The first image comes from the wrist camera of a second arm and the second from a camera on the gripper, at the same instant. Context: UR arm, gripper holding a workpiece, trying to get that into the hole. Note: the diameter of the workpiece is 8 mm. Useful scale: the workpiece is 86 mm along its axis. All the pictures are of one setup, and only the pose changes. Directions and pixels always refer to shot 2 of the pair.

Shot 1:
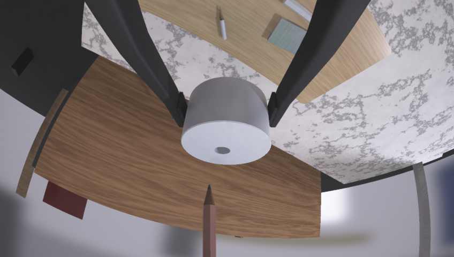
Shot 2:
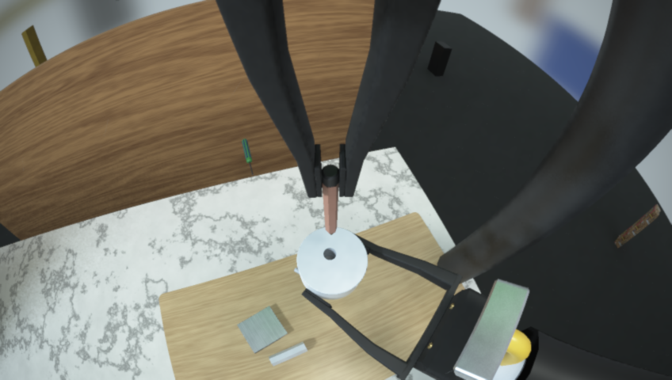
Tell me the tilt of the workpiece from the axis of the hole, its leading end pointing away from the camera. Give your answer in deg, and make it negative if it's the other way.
3
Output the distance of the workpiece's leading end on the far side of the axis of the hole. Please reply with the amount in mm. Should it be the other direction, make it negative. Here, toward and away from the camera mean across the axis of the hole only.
8.0

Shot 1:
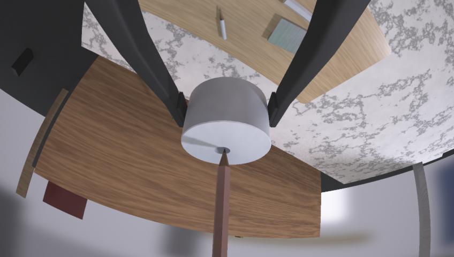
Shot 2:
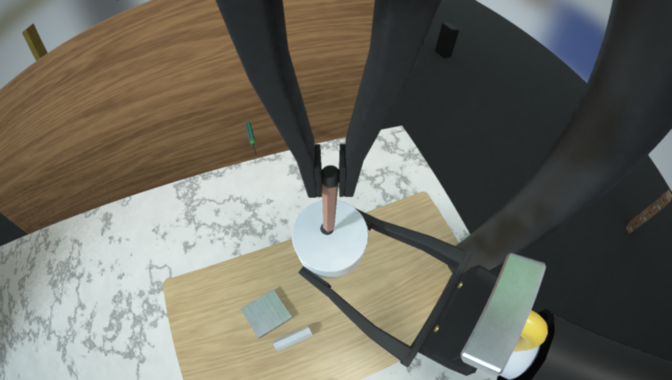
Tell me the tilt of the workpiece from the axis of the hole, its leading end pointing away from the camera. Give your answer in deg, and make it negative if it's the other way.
1
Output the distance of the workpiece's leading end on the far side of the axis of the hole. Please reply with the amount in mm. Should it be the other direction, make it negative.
-2.8

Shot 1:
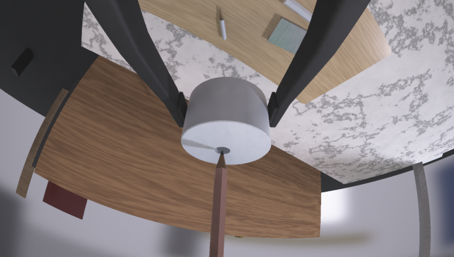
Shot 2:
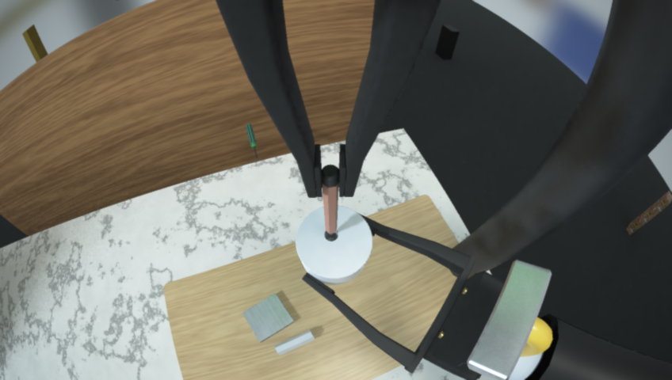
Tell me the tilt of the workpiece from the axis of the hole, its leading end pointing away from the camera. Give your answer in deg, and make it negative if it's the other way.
0
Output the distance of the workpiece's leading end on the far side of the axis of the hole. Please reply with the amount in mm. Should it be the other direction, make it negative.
0.0
